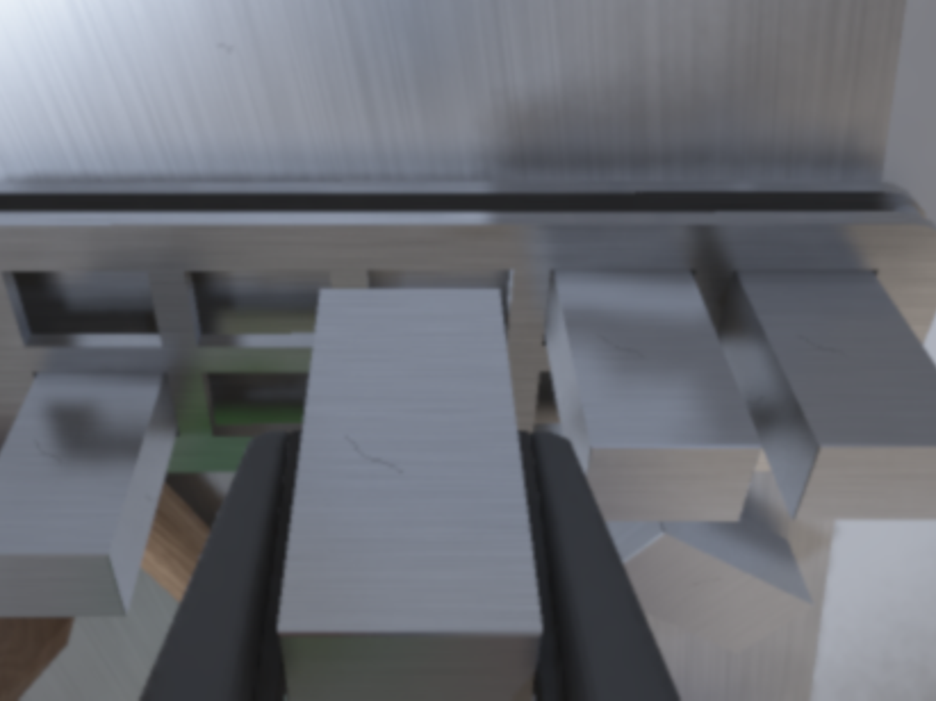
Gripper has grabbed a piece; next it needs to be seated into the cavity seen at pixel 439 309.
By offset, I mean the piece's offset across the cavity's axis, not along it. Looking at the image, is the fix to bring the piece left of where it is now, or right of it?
The fix is to bring it right.
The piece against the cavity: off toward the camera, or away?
toward the camera
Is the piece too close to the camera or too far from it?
Too close
